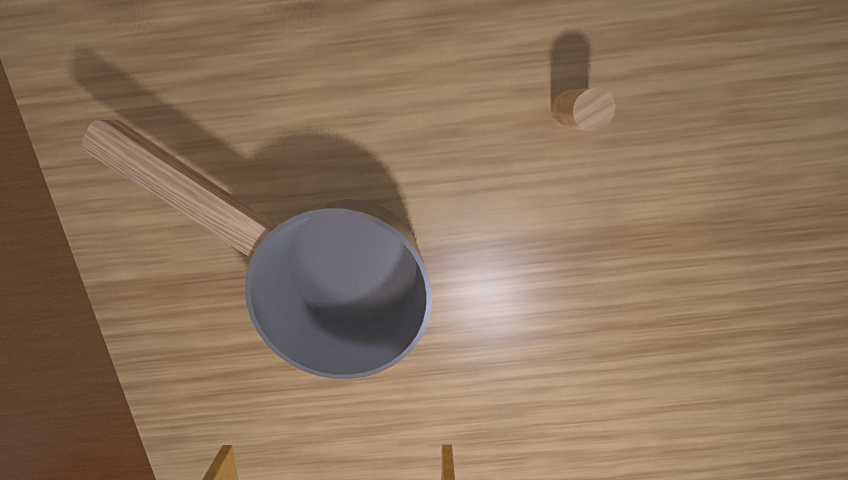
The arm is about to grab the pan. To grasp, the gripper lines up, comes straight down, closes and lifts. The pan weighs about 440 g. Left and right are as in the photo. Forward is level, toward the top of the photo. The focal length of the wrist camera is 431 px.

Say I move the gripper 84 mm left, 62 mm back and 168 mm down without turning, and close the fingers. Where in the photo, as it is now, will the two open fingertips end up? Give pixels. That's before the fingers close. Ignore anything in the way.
(226, 351) and (312, 351)

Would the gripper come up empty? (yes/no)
yes
